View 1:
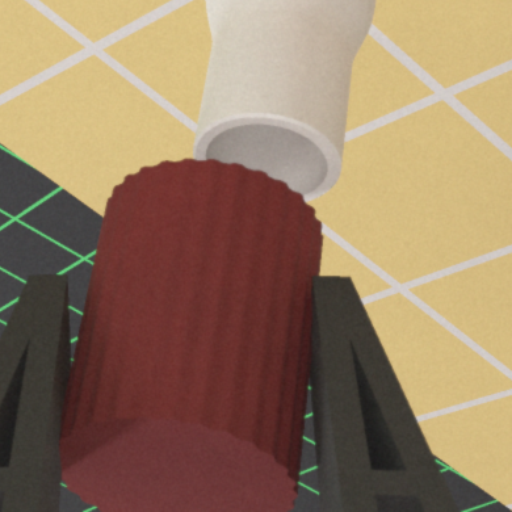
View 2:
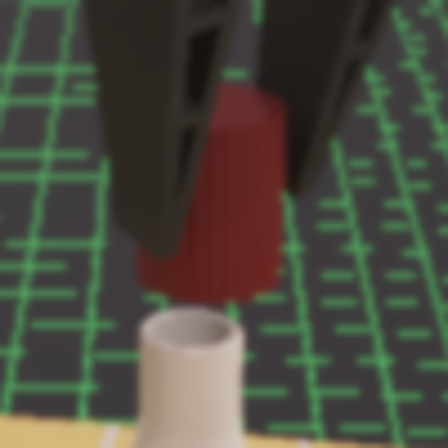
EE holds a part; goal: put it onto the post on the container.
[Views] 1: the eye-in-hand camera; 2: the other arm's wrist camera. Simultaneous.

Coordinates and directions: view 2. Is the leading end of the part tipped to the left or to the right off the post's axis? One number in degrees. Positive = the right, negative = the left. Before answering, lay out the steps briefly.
Leading end at [208, 275]
20 mm back along its center line: [209, 153]
If it were straight, that would be at [210, 153]
The difference has a component of 0.8 px to the left
At about 6.7 px/mm, that's 0.8 / 6.7 = 0.1 mm
Its tail end leans asin(0.1 / 20) = 0° that way
Final answer: 0
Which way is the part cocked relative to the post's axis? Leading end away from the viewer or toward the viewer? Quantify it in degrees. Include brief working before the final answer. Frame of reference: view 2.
Leading end at [208, 275]
20 mm back along its center line: [209, 153]
If it were straight, that would be at [210, 153]
The difference has a component of 0.2 px toward the viewer
At about 2.22 px/mm, that's 0.2 / 2.22 = 0.1 mm
Its tail end leans asin(0.1 / 20) = 0° that way
Final answer: 0°
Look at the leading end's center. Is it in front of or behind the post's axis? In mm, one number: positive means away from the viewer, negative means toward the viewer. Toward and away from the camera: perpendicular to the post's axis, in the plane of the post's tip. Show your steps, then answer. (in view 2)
View 2: leading end at [208, 275], post at [191, 330]
View 1: leading end at [213, 225], post at [266, 162]
Let g be the gap along the axis, d the offset away from view 2's camera, and s the offset to the right in view 2
s ≈ 2.4 mm
In view 2 it looks 8.6 mm out along the axis: 0.91 g + 0.42 d = 8.6
In view 1 it looks -4.4 mm across the axis (right is positive): -0.61 d - 0.79 s = -4.4
Solving: g = 7.6 mm, d = 4.1 mm
Final answer: 4.1
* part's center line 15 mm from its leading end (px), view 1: [193, 354]
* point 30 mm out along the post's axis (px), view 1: [228, 423]
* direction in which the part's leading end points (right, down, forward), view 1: [0.16, -0.73, 0.67]
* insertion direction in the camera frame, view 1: [0.17, -0.73, 0.67]
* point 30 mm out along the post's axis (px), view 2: [194, 146]
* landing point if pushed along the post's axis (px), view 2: [207, 320]
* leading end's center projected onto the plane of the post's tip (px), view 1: [223, 166]
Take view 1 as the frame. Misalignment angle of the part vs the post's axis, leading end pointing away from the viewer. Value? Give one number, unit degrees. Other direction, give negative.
0
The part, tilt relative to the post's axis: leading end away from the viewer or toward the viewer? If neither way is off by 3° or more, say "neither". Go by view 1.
neither
